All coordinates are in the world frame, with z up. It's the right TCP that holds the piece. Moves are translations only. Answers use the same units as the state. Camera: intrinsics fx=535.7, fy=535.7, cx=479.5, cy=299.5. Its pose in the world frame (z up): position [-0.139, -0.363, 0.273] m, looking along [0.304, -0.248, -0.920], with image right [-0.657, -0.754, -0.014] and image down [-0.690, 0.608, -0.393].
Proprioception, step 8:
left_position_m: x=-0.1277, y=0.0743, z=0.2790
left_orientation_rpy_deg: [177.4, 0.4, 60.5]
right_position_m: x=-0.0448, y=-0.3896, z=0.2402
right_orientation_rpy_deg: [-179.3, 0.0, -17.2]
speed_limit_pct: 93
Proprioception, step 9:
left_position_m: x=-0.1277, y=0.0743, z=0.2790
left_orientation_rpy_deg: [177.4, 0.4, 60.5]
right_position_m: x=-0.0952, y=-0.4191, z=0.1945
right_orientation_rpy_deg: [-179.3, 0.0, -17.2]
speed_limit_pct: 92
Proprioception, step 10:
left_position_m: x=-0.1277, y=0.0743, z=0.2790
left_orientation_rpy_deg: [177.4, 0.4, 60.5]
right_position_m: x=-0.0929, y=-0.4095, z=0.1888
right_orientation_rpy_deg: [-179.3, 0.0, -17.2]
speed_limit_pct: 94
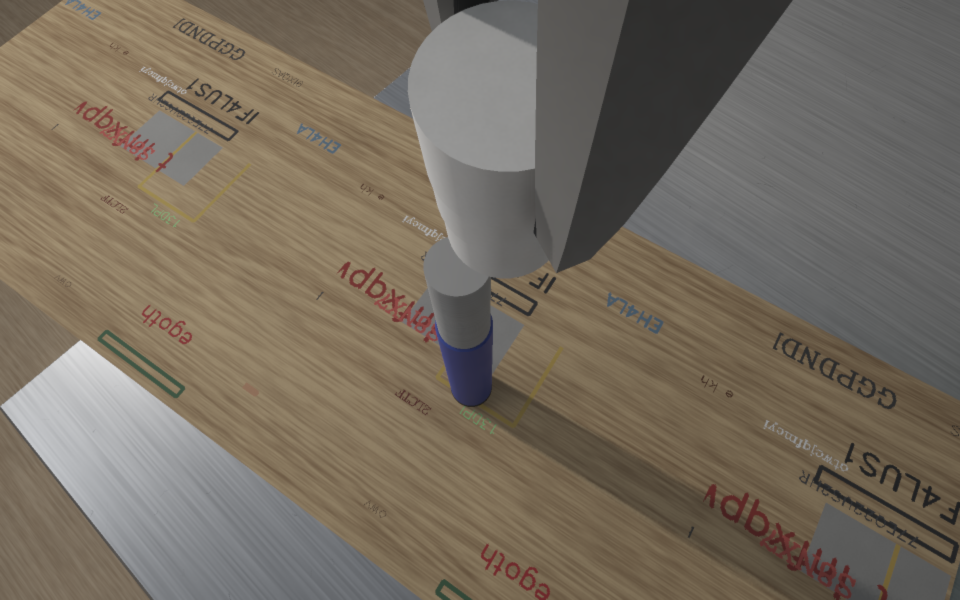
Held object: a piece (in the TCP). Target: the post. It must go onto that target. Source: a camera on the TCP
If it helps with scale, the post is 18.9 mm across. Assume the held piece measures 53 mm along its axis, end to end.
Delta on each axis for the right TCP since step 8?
x=-0.0481, y=-0.0199, z=-0.0514
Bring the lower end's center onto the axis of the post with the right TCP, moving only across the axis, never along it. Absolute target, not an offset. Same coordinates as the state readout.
x=-0.0861, y=-0.3985, z=0.1888
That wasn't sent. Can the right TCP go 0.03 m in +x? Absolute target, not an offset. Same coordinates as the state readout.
x=-0.0629, y=-0.4095, z=0.1888
